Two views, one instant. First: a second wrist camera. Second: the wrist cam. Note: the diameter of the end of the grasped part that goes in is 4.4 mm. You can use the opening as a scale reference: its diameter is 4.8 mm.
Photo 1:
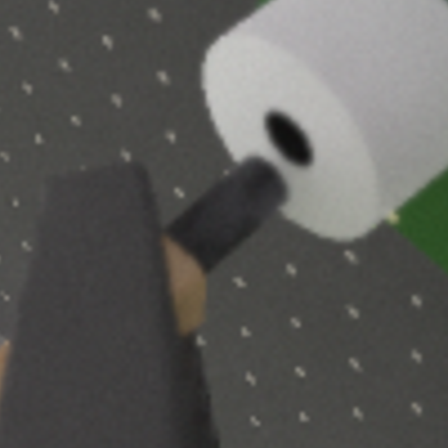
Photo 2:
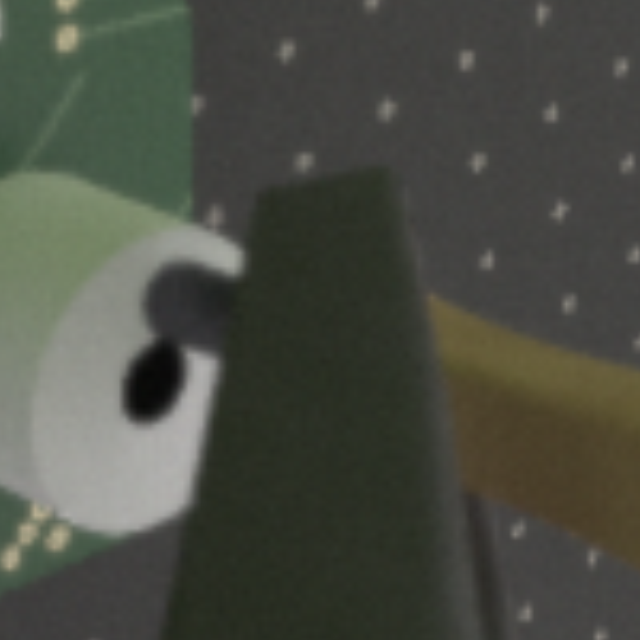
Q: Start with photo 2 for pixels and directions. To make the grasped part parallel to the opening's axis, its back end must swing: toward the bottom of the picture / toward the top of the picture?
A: down

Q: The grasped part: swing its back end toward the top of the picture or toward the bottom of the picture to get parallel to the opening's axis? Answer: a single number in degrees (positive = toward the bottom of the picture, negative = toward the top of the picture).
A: 2.3

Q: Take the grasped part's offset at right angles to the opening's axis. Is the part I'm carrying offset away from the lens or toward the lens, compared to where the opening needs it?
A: It's offset toward the lens.

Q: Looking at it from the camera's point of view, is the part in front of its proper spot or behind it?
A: front

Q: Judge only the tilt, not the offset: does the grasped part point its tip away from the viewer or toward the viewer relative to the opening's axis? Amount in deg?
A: 3.9 degrees away

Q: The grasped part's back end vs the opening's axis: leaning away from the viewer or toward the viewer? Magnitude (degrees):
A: 3.9 degrees toward

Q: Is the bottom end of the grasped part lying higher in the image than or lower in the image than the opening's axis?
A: higher

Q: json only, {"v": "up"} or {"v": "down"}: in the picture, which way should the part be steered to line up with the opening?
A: {"v": "down"}

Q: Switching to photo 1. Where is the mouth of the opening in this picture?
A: [288, 139]

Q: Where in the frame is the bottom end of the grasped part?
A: [268, 178]

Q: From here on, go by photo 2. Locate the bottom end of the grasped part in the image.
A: [173, 298]

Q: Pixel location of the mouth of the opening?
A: [154, 382]

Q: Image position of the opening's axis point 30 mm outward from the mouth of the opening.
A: [611, 589]

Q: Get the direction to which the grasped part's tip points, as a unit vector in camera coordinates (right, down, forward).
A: [-0.71, -0.24, 0.67]

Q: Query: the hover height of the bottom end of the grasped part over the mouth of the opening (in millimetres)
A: 1

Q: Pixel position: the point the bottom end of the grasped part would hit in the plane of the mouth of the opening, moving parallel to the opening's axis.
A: [164, 294]

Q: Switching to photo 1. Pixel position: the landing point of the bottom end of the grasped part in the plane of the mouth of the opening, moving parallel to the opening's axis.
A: [274, 172]

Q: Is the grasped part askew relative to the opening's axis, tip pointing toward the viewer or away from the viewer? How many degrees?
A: 2.9 degrees toward
